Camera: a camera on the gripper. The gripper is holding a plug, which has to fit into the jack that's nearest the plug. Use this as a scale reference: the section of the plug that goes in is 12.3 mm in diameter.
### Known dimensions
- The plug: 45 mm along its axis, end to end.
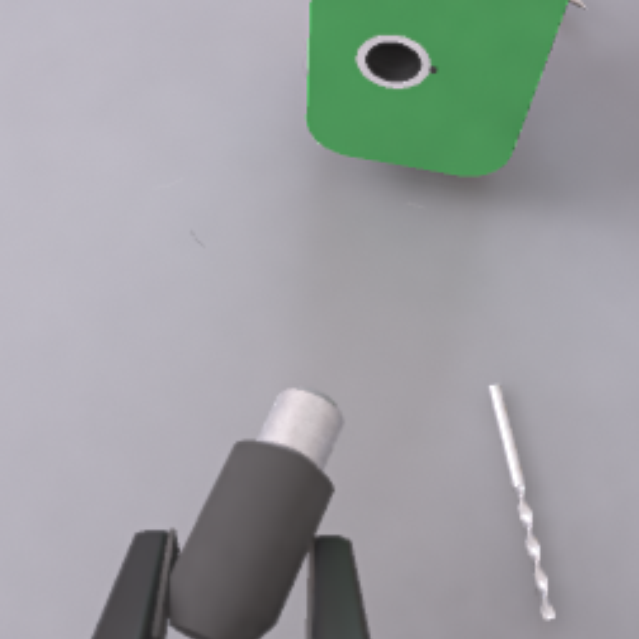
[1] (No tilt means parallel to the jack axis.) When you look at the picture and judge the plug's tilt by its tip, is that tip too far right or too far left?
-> The tip is too far right.

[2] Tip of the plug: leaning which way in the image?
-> Right

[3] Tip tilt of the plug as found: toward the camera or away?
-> As found, the tip is tilted 5.1° away from the camera.

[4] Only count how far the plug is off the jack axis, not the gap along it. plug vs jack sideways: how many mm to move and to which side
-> 2.9 mm, right
